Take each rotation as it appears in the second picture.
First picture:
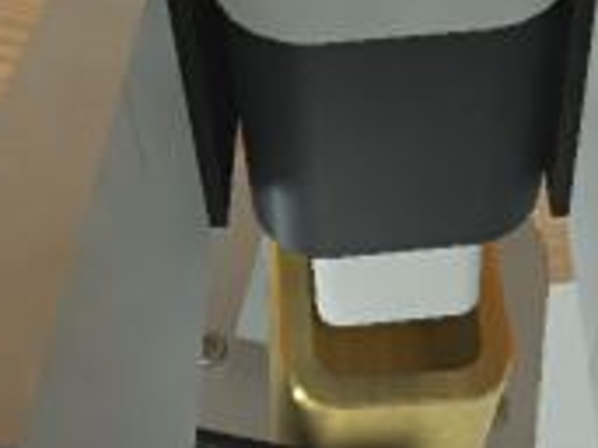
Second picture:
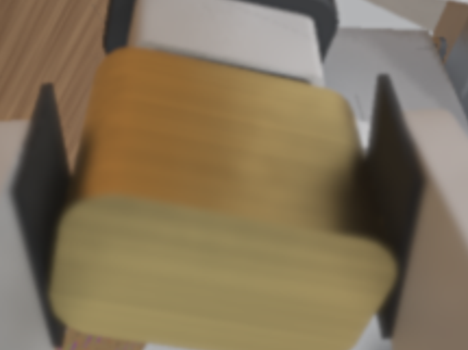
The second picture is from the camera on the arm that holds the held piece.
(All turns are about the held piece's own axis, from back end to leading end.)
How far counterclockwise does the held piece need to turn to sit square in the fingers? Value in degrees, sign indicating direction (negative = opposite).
16
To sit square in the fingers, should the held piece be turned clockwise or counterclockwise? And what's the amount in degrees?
16° counterclockwise
